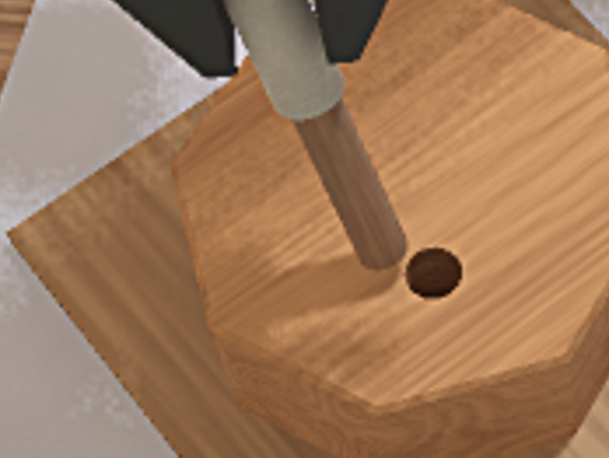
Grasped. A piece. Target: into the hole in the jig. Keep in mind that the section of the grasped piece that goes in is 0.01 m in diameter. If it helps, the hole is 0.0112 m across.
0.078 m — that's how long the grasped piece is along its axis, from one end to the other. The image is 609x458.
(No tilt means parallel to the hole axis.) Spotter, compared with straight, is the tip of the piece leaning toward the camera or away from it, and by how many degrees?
Toward the camera, 16°

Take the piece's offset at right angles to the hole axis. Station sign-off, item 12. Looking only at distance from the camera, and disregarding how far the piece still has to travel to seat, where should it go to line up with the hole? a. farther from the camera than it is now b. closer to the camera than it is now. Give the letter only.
b

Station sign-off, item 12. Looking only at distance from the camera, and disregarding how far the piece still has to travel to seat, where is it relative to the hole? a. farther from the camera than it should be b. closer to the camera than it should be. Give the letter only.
a
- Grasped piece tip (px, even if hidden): [385, 254]
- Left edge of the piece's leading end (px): [367, 260]
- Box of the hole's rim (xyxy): [405, 247, 462, 299]
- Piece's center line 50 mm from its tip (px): [303, 79]
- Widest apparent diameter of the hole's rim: 58 px
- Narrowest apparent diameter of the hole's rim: 51 px
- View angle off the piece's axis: 44°
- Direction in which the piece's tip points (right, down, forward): [0.25, 0.65, 0.72]
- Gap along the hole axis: 4.0 mm
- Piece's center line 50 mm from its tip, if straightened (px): [358, 129]
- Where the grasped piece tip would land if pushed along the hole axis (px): [387, 263]
